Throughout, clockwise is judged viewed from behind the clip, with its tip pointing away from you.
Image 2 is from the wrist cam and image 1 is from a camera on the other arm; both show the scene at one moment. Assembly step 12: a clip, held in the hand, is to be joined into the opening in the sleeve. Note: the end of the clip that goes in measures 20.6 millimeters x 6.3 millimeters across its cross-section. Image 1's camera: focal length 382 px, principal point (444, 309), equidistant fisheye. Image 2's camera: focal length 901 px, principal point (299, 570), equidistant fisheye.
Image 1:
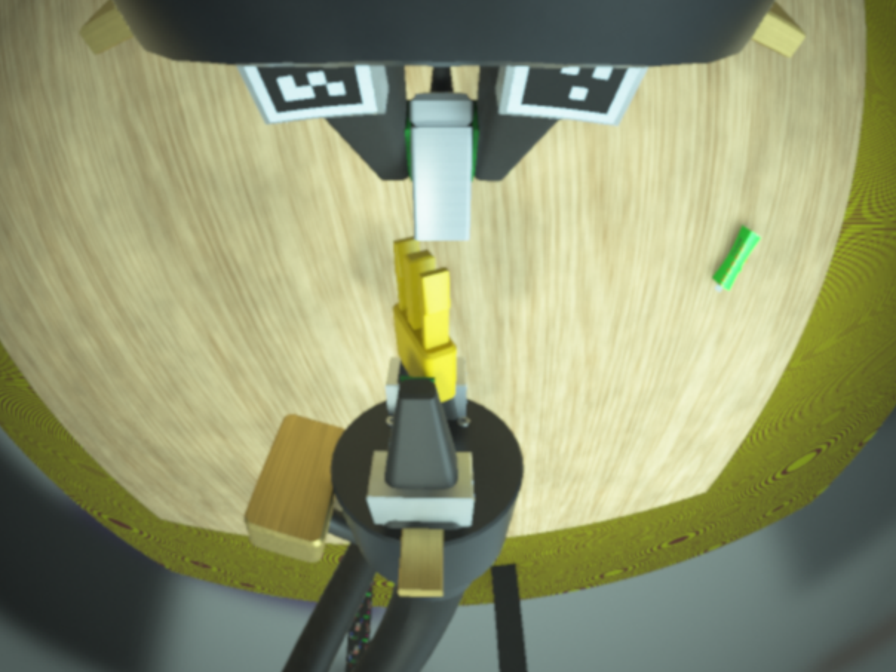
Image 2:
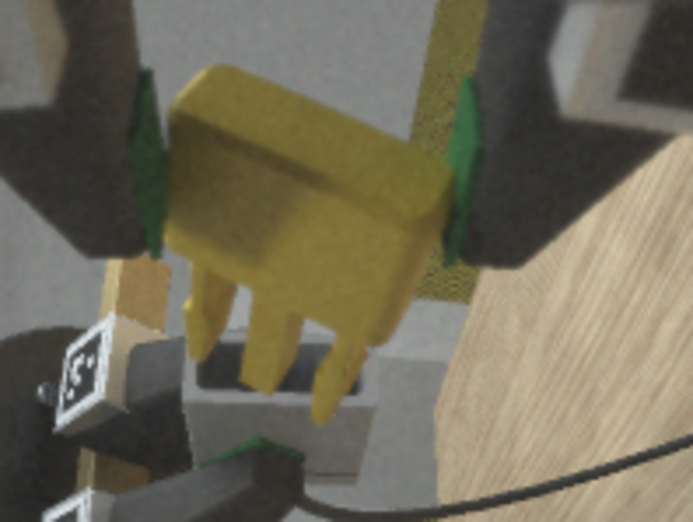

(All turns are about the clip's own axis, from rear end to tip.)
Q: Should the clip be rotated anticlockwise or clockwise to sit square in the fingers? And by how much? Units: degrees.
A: Anticlockwise, 26 degrees

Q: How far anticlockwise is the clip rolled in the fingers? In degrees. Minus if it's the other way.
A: -26

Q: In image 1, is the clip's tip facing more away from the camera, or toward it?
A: Toward
